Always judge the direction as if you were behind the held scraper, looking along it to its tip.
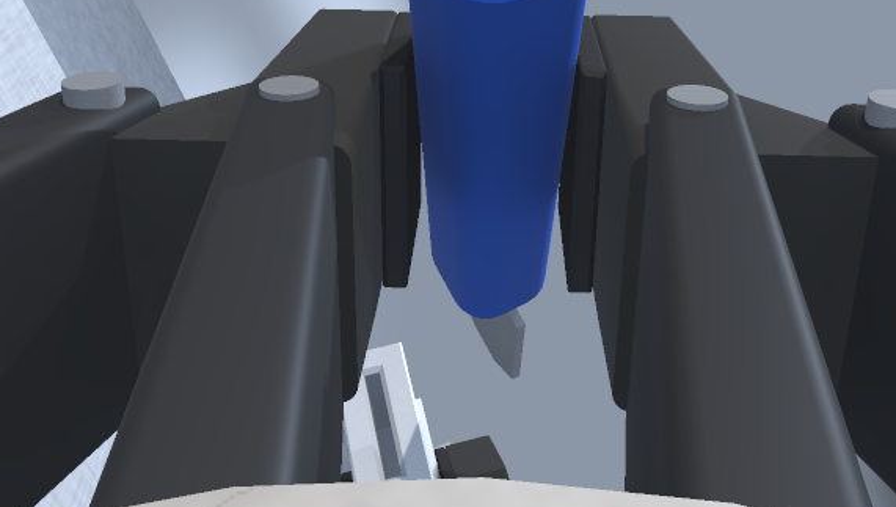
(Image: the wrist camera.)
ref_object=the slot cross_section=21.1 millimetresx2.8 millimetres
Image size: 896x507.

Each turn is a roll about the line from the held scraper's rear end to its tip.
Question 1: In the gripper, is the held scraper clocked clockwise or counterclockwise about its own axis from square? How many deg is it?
Counterclockwise, 29 degrees
